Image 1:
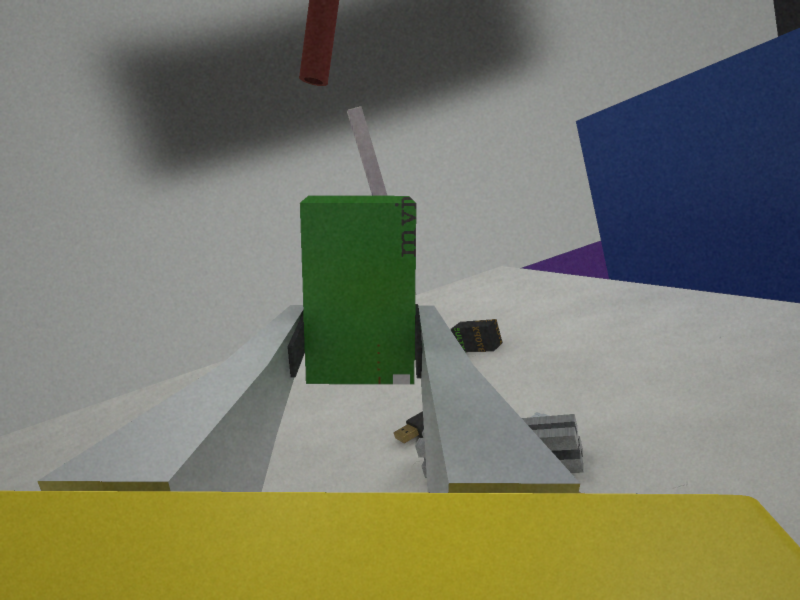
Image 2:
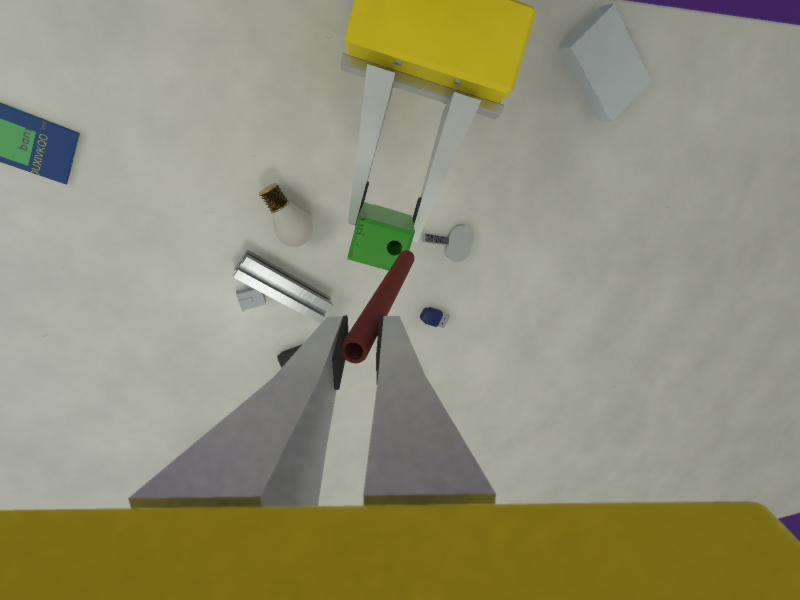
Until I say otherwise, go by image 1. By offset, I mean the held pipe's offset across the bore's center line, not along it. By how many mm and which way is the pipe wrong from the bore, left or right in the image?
5.4 mm left
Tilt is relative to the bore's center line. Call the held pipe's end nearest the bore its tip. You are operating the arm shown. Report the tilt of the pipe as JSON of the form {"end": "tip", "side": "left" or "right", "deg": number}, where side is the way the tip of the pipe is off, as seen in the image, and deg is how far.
{"end": "tip", "side": "left", "deg": 9.5}
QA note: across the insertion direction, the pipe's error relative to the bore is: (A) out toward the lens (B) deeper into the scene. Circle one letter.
A
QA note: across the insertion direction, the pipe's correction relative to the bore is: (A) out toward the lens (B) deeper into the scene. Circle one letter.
B
